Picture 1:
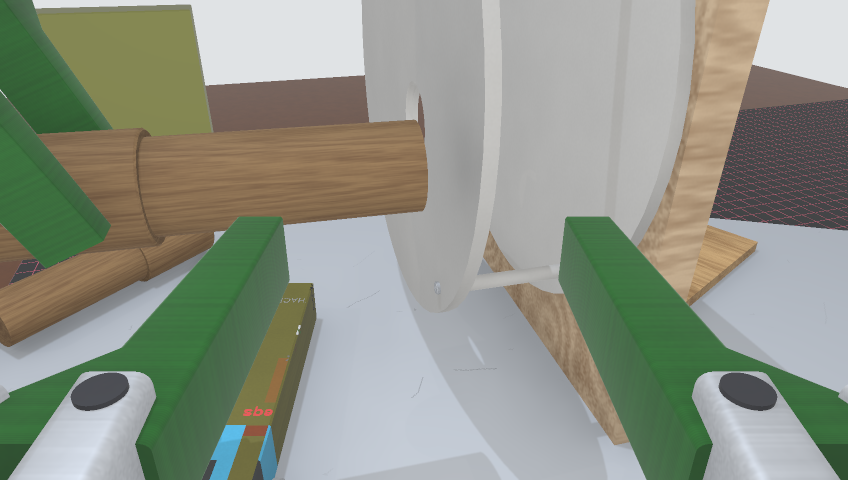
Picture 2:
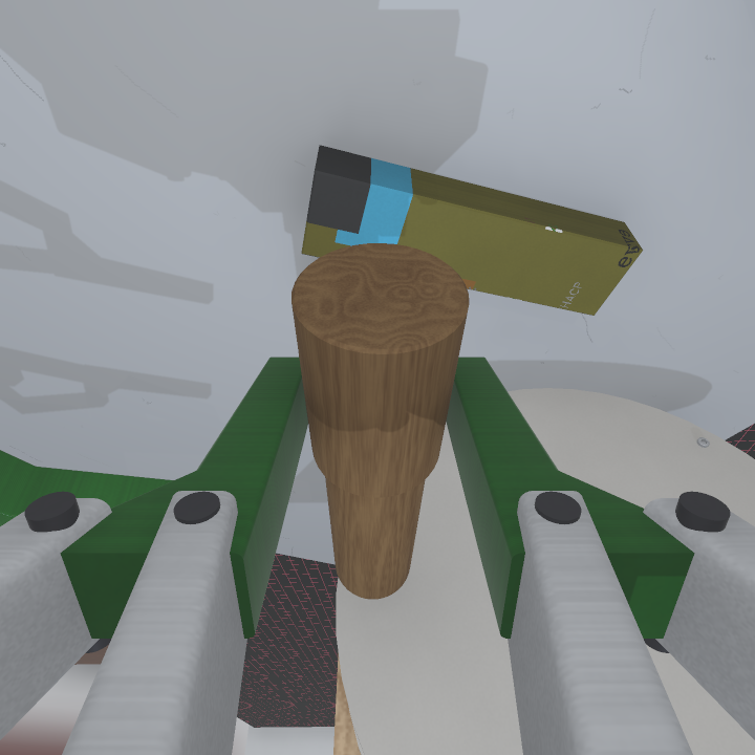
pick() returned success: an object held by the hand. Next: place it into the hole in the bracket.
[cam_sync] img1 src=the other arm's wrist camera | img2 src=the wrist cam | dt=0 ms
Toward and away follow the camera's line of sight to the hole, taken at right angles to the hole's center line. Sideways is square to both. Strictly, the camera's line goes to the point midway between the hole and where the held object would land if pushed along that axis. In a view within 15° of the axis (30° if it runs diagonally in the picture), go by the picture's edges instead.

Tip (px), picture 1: [417, 166]
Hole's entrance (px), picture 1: [414, 122]
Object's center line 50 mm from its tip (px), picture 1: [208, 183]
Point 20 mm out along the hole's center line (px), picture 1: [357, 126]
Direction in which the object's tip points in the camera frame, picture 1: [0.97, -0.11, 0.21]
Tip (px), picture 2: [372, 560]
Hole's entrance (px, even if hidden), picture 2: [539, 558]
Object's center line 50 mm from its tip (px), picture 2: [375, 472]
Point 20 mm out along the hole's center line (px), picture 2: [556, 531]
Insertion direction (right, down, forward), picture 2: [0.00, 0.68, 0.73]
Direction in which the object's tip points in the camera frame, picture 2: [-0.02, 0.68, 0.73]
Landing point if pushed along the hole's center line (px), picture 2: [373, 576]
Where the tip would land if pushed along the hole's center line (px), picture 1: [466, 161]
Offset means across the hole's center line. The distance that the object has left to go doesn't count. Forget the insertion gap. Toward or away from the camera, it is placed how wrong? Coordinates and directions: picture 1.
Too much toward the camera
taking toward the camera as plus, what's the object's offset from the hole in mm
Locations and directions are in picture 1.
+54 mm
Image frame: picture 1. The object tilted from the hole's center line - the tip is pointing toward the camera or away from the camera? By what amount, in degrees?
Toward, 1.0 degrees
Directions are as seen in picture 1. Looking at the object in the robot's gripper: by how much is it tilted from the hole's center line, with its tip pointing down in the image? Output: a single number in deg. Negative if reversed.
+0.3
